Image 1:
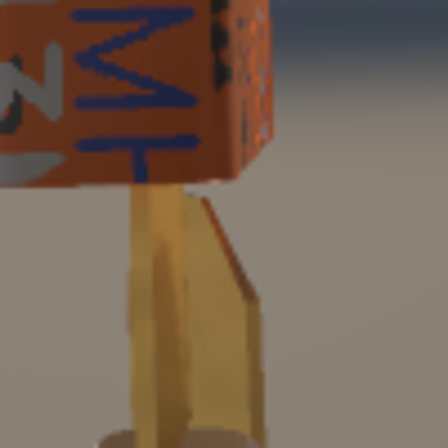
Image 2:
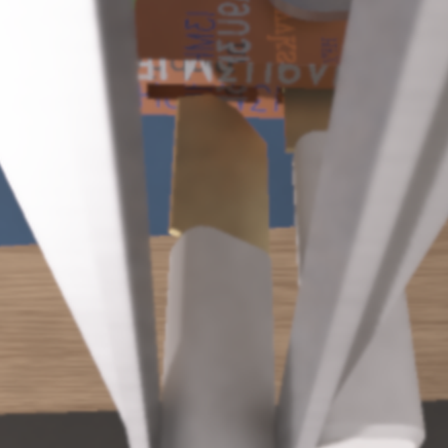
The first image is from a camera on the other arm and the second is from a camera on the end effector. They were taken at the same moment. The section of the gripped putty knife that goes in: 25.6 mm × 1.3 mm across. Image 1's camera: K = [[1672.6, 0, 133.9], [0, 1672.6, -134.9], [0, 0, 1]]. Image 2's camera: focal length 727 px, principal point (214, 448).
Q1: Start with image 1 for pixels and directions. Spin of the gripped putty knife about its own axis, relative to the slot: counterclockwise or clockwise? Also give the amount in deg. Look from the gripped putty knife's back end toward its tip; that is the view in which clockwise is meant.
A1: Clockwise, 29 deg
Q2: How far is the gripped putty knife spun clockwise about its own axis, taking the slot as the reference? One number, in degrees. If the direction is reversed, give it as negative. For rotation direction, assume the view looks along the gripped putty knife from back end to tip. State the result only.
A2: 29
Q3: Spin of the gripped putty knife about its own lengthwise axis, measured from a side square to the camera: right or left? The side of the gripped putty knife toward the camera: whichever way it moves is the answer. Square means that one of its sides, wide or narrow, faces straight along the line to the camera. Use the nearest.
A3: Right
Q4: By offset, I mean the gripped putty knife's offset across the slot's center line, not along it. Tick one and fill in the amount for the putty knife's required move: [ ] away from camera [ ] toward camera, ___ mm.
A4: Away from camera, 5.3 mm
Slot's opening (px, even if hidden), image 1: (195, 146)
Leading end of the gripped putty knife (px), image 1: (185, 195)
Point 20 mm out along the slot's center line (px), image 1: (203, 368)
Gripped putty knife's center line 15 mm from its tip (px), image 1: (191, 368)
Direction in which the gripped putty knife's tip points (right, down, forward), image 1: [-0.03, -0.99, 0.13]
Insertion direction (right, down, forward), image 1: [-0.03, -0.99, 0.13]
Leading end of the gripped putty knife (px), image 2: (223, 102)
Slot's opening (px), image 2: (202, 93)
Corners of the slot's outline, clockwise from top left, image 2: (145, 82), (259, 86), (257, 103), (146, 99)
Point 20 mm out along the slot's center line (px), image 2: (200, 146)
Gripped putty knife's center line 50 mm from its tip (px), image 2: (221, 250)
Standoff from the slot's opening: 4.1 mm
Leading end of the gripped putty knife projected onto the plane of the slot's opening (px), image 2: (223, 91)
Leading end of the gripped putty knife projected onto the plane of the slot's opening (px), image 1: (183, 149)
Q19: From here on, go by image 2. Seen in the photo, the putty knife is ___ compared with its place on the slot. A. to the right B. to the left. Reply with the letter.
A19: A
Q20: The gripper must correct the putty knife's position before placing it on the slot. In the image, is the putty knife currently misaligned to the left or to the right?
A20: To the right
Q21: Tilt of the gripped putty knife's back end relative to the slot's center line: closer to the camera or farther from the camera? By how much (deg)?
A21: 0 deg
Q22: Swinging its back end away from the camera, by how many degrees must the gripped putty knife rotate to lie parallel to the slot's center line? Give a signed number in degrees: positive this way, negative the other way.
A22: 0
